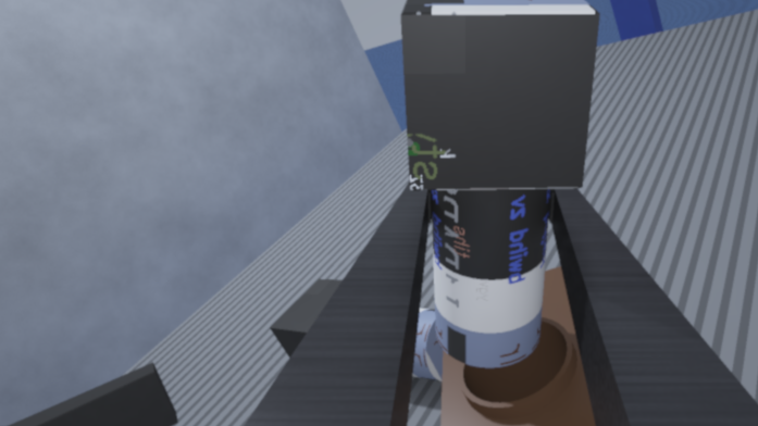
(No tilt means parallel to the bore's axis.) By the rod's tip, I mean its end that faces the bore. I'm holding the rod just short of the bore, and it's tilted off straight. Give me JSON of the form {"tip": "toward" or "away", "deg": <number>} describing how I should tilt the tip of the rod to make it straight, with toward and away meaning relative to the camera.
{"tip": "toward", "deg": 8}
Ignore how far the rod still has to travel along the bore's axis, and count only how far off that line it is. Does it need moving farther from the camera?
No.
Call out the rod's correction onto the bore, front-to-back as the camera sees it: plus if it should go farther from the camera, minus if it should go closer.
-8.8 mm
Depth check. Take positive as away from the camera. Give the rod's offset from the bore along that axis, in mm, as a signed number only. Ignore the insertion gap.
+8.8
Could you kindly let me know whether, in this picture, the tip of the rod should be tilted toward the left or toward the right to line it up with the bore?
The tip should be tilted toward the right.
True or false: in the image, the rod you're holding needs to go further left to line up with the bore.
False
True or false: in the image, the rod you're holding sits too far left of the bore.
True
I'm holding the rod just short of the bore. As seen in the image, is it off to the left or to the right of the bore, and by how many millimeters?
To the left, 3.4 mm
